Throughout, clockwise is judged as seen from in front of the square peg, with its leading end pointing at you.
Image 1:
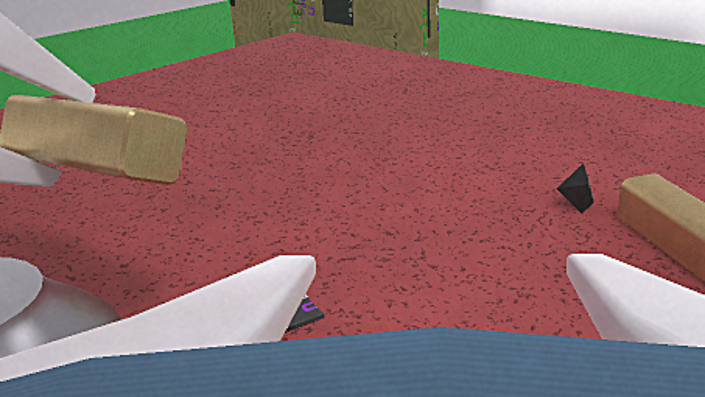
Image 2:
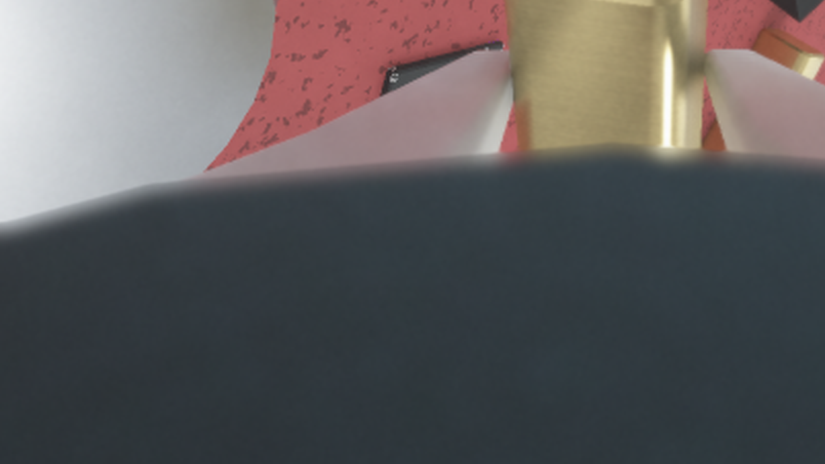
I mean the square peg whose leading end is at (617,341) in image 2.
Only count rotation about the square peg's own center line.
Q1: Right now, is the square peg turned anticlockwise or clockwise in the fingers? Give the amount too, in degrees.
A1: Anticlockwise, 14°
